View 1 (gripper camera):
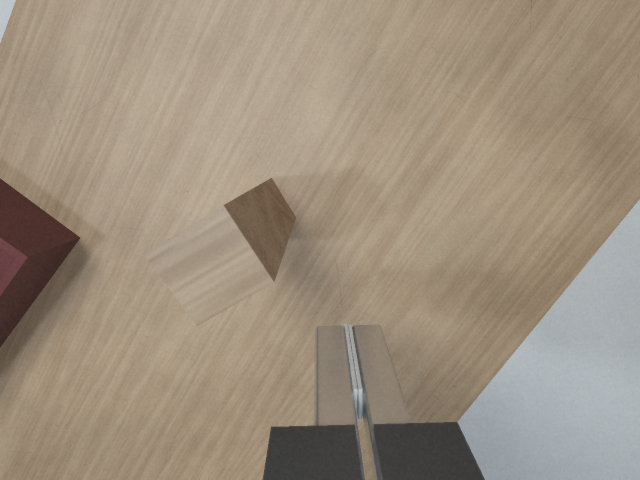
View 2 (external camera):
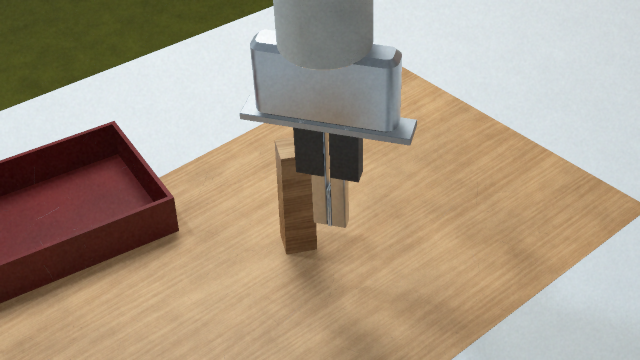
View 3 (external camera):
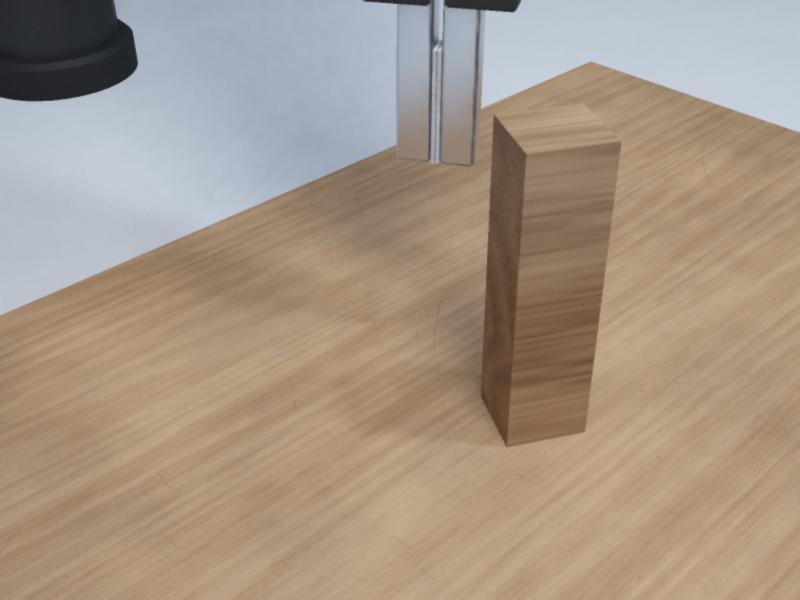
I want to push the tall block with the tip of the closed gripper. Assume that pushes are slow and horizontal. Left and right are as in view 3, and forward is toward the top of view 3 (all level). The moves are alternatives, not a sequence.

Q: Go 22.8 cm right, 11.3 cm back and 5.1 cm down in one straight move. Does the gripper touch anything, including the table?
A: Yes.

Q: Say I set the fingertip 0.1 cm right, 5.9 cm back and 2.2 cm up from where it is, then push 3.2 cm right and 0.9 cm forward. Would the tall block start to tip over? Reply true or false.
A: true
